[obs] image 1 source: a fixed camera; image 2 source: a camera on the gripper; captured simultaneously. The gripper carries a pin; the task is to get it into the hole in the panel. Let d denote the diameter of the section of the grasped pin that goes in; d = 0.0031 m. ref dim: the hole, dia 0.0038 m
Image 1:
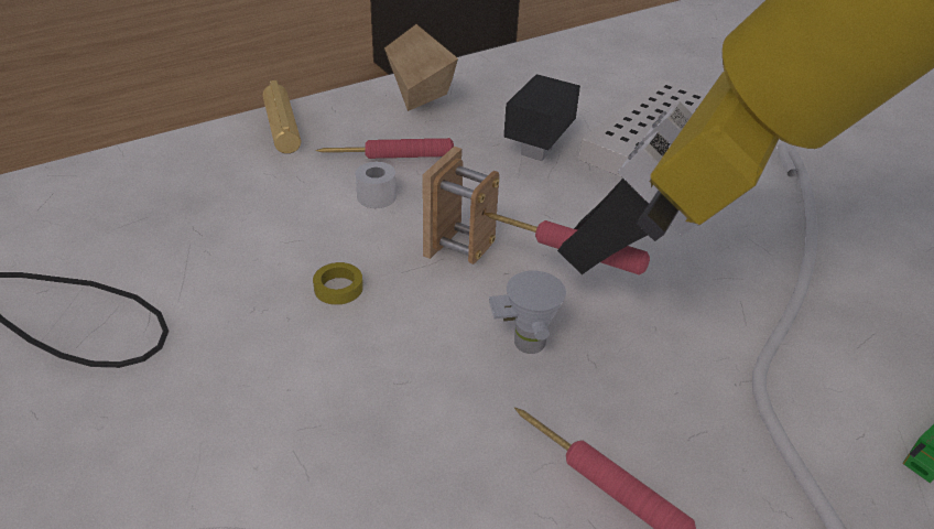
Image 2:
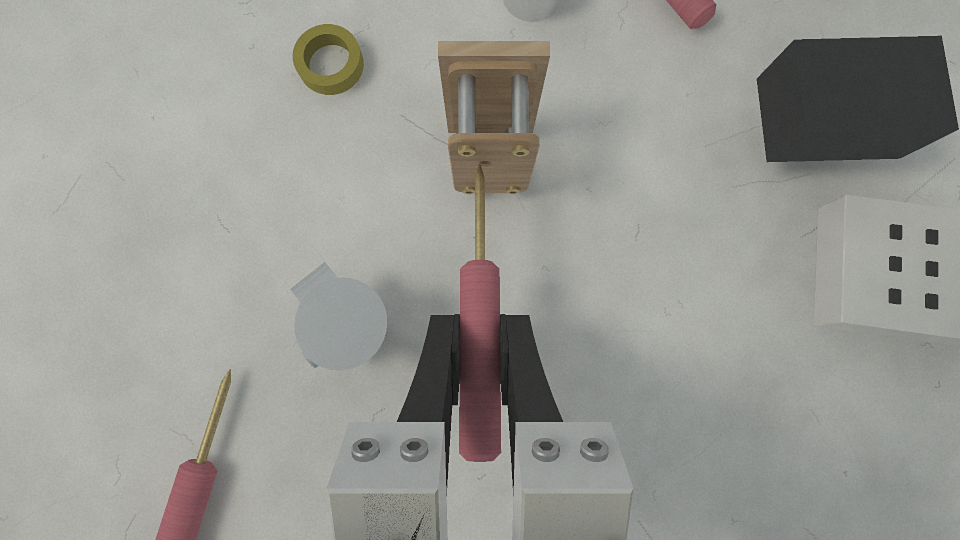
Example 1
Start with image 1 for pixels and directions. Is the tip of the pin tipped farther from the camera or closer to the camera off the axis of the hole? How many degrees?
farther, 2°
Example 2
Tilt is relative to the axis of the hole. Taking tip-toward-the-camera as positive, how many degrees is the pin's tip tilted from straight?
-2 degrees
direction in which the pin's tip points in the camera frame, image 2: [0.00, -0.98, 0.21]
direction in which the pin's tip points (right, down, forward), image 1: [-0.87, -0.30, 0.39]
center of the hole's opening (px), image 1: (484, 212)
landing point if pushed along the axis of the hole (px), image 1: (482, 212)
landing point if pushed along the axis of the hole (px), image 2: (479, 163)
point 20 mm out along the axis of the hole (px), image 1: (518, 224)
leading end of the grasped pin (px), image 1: (483, 213)
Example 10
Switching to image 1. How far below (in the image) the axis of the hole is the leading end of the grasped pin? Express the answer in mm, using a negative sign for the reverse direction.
0.5
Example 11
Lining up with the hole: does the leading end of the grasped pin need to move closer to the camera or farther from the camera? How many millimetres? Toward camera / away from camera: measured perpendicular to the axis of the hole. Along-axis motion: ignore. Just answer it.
farther, 1.7 mm
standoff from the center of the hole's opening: 0.4 mm
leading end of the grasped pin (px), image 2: (479, 164)
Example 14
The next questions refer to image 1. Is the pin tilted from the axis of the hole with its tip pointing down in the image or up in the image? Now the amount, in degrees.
down, 2°
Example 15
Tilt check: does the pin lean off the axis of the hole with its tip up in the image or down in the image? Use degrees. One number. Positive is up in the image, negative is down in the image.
-2
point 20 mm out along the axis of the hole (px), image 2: (485, 226)
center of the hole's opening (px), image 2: (485, 163)
